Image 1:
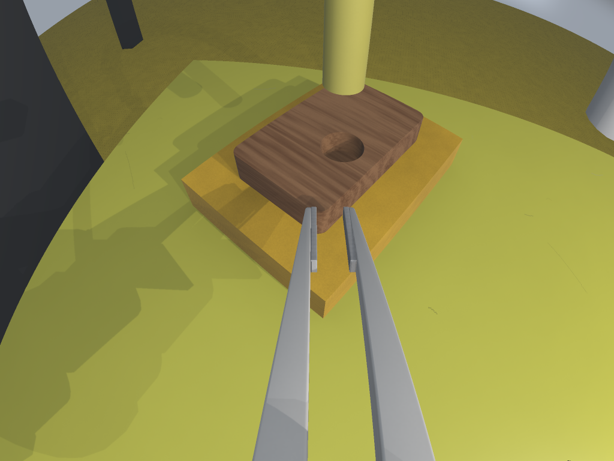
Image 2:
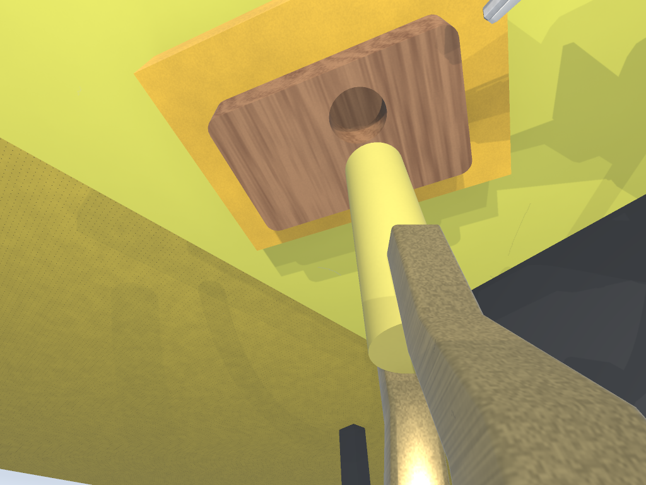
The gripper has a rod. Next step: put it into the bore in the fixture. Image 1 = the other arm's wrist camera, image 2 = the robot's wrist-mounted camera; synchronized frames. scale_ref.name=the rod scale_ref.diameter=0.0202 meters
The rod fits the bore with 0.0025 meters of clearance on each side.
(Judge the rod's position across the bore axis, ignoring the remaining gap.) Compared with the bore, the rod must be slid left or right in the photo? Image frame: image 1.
Right
